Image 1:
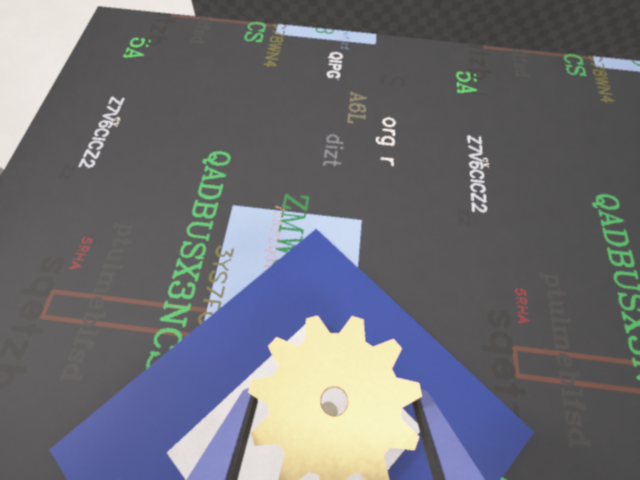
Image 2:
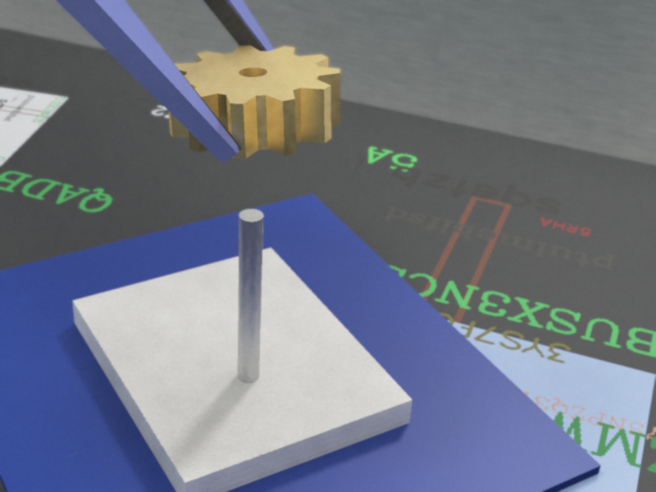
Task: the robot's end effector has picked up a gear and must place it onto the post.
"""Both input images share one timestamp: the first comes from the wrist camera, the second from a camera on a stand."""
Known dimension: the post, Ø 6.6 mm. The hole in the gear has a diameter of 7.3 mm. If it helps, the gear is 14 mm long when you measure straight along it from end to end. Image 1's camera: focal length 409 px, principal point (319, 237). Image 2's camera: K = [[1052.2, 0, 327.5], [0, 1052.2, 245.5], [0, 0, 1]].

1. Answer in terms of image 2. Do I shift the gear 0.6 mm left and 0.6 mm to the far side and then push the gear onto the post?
No. Swing the gear's top 3° right and 5° to the near side, pivoting on its bottom. Then make that move, and guide it straight on.

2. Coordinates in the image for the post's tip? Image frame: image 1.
(328, 411)

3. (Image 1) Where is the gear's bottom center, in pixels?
(334, 401)

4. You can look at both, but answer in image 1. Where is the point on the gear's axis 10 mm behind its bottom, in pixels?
(334, 401)

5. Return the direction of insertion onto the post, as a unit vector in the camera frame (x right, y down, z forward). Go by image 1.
[-0.03, 0.45, 0.89]

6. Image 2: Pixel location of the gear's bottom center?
(255, 124)

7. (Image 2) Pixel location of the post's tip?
(251, 215)

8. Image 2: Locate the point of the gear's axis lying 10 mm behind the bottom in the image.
(253, 87)

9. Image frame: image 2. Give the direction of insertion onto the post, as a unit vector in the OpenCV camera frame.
[-0.06, 0.83, 0.55]

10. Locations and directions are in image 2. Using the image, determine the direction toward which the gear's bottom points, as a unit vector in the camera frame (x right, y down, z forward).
[0.01, 0.88, 0.48]

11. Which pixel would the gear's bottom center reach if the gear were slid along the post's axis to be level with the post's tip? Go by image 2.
(253, 216)

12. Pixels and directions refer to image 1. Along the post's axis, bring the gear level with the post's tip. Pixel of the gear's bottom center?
(329, 409)

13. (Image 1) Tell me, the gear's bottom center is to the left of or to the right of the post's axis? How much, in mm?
0.4 mm right

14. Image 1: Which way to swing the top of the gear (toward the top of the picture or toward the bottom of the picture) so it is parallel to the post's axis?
Up
